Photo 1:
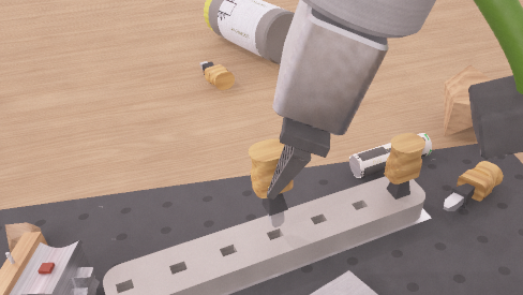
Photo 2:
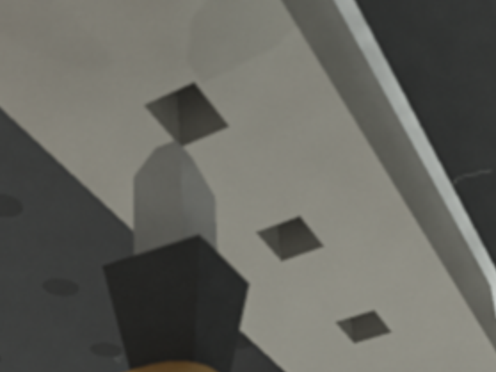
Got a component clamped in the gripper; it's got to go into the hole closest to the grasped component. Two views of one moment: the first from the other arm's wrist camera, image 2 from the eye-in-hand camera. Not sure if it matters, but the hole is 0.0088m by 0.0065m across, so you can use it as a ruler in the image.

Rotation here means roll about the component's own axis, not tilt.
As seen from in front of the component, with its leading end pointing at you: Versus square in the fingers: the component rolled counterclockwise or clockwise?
clockwise
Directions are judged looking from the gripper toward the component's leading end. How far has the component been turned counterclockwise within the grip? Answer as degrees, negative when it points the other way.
28.4
